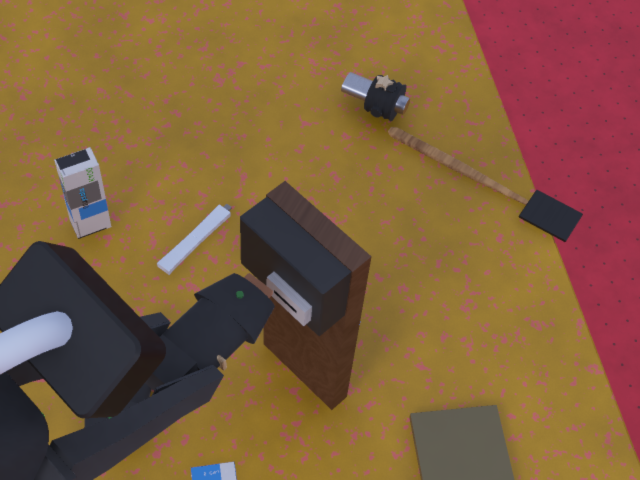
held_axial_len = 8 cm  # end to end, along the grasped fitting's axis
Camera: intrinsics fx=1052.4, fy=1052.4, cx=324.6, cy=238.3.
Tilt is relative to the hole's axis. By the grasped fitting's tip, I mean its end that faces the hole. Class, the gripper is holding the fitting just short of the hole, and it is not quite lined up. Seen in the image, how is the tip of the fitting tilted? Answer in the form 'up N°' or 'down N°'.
up 5.2°
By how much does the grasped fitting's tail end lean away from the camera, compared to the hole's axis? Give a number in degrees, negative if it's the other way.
-1.3
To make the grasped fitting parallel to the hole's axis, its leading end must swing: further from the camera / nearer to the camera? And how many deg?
1.3° nearer
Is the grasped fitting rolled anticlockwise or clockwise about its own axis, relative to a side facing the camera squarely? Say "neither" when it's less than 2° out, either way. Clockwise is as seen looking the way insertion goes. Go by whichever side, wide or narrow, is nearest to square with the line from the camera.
Anticlockwise
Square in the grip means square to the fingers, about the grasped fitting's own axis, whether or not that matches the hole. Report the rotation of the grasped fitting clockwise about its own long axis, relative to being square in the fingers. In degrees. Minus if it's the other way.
-1.6
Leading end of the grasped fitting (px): [261, 283]
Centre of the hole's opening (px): [285, 301]
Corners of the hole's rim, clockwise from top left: [274, 289], [296, 310], [296, 313], [273, 292]
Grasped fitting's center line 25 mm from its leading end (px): [229, 313]
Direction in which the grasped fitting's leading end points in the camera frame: [0.65, -0.62, 0.44]
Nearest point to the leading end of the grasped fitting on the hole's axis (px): [277, 308]
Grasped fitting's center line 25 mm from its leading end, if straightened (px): [226, 310]
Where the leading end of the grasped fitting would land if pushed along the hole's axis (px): [269, 276]
